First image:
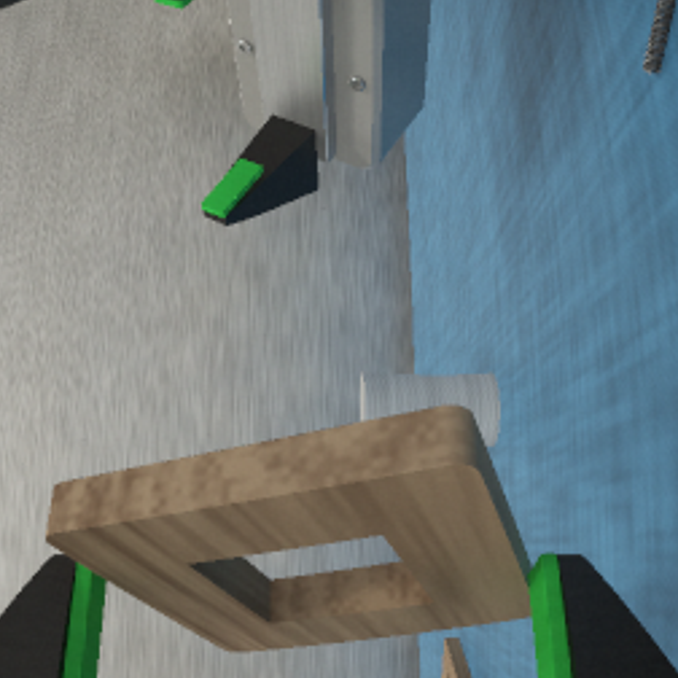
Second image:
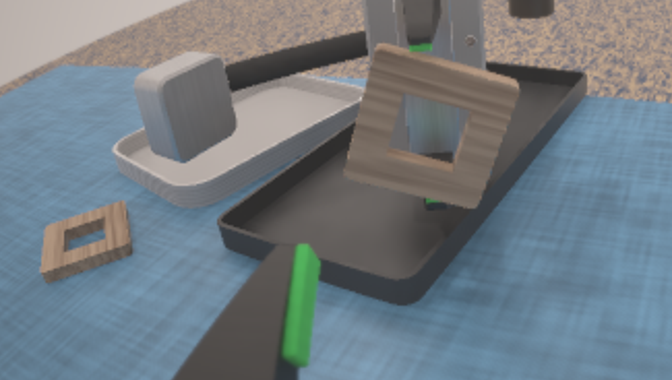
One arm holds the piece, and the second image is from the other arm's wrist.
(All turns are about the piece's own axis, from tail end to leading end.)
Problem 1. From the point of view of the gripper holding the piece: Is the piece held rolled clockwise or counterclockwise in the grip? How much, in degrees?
Counterclockwise, 21°

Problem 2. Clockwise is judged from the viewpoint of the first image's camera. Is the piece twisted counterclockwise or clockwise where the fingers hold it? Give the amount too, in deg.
Counterclockwise, 21°
